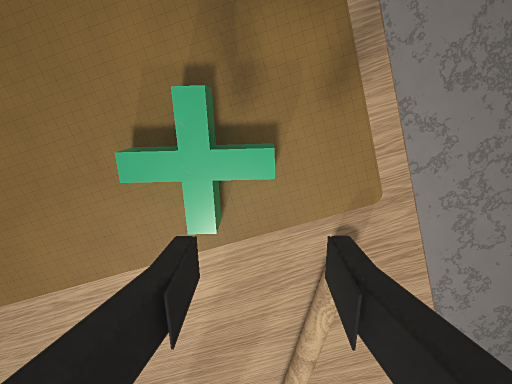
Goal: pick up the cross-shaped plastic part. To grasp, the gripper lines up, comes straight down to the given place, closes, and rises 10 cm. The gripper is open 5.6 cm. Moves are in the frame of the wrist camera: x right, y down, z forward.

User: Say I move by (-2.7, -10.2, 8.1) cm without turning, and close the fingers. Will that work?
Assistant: No

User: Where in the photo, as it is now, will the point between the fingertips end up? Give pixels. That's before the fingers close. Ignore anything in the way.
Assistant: (222, 93)

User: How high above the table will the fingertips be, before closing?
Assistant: 1.2 cm

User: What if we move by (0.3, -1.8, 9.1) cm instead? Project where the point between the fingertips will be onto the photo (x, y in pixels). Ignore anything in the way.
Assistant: (263, 205)

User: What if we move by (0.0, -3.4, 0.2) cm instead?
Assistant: (261, 179)

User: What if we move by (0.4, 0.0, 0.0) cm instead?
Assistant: (270, 257)

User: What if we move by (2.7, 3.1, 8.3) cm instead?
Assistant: (295, 271)
